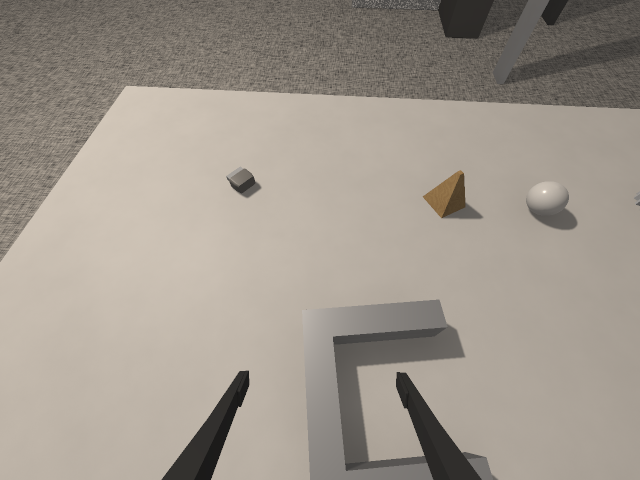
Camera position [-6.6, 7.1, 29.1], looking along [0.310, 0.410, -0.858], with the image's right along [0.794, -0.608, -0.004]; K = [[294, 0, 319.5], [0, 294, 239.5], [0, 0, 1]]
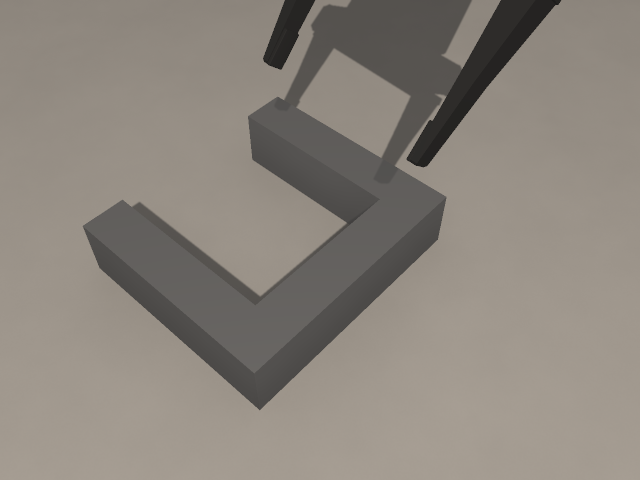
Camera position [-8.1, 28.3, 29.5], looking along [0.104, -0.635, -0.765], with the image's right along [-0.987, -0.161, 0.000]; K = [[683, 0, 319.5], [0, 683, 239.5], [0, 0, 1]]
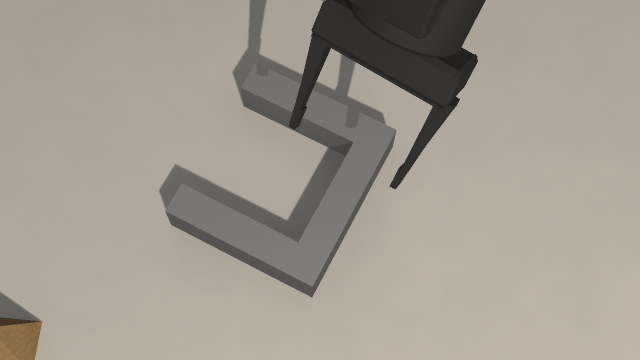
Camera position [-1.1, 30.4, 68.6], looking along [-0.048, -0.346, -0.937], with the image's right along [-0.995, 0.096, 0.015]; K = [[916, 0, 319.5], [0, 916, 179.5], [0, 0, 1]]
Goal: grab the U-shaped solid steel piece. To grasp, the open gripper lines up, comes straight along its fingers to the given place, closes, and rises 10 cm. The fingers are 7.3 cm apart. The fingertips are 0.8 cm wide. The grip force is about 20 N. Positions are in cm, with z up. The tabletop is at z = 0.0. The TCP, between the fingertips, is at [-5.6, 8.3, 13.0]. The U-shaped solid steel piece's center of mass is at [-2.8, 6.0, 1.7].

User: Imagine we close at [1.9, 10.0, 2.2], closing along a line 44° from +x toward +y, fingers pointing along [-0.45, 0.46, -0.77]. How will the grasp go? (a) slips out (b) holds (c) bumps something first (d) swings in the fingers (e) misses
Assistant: a
